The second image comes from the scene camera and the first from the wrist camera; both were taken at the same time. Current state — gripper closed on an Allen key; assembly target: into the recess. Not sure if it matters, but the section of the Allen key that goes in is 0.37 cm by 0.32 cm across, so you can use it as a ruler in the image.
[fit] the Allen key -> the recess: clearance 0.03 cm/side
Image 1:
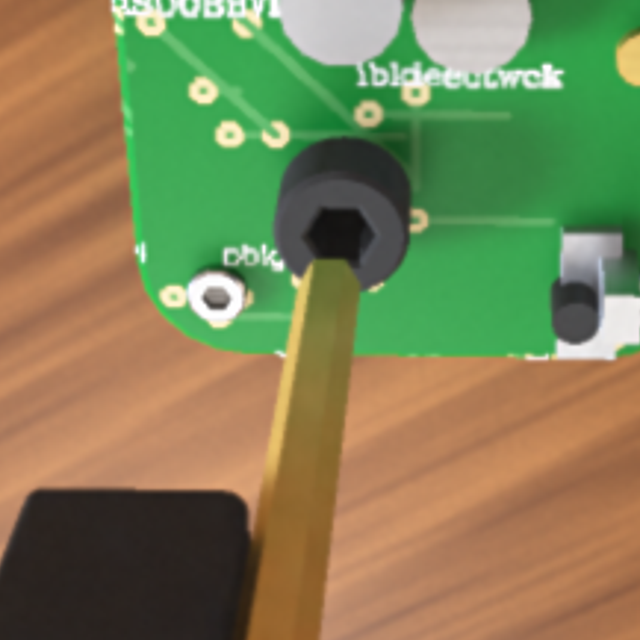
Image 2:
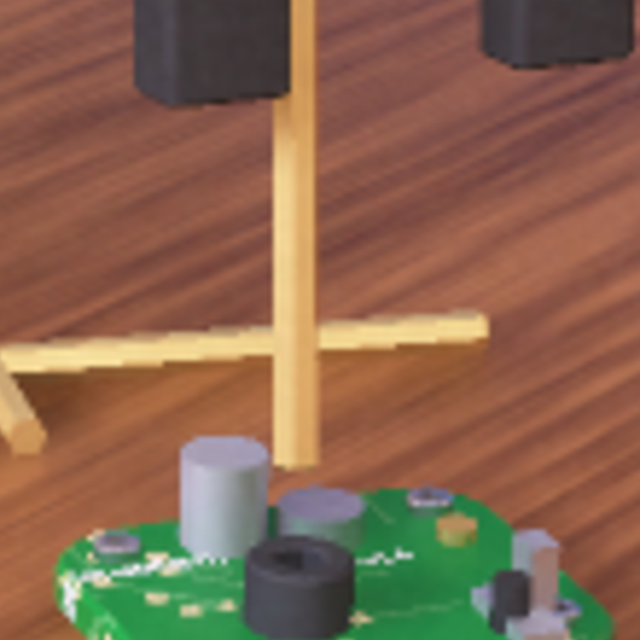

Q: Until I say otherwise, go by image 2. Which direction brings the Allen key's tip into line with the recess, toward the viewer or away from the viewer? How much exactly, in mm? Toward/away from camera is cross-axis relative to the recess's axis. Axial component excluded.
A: Toward, 0.7 mm

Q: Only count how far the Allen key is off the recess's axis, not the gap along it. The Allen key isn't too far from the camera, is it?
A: Yes, it is.

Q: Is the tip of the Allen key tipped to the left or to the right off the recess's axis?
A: Right

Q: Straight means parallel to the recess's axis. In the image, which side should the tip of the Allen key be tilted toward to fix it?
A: Left

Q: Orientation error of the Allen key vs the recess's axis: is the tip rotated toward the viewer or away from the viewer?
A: Toward

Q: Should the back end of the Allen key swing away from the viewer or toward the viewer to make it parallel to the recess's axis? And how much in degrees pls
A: Toward, 6°

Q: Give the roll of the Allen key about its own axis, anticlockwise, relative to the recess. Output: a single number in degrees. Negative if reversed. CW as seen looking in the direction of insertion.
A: 0
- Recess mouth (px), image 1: (341,236)
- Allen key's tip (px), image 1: (330,283)
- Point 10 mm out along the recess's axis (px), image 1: (332,315)
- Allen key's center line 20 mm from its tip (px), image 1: (306,436)
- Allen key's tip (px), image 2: (296,464)
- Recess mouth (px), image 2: (300,556)
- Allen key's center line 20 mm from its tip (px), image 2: (295,215)
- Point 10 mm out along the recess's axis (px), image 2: (304,439)
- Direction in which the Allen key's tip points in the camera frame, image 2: [0.01, 0.93, 0.36]
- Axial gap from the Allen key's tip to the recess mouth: 7.6 mm
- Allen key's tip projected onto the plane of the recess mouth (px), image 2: (293,552)
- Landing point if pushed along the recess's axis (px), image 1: (337,224)

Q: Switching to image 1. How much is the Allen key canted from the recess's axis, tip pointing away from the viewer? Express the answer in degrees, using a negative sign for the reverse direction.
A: +6

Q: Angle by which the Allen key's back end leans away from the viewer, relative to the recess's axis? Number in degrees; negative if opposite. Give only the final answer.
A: -6
